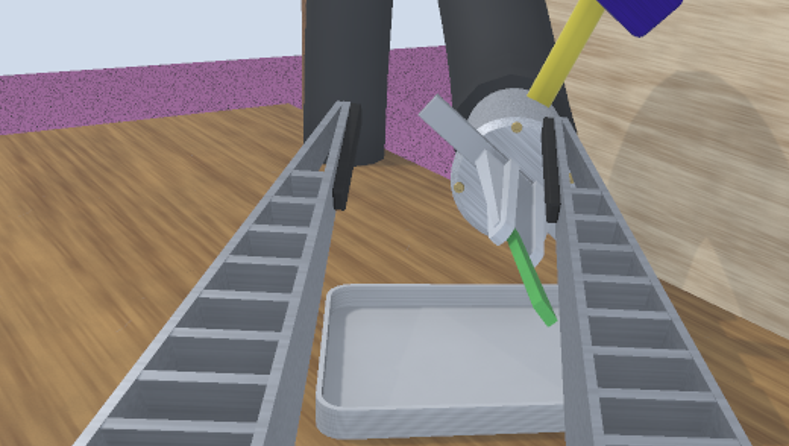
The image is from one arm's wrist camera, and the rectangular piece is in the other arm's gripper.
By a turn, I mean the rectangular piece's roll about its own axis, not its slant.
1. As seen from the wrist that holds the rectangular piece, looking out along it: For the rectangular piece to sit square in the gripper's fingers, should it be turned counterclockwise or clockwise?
Clockwise

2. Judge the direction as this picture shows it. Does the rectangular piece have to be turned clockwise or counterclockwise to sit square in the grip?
Counterclockwise

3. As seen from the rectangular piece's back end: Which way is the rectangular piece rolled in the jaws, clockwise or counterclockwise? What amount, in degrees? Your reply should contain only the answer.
12° counterclockwise
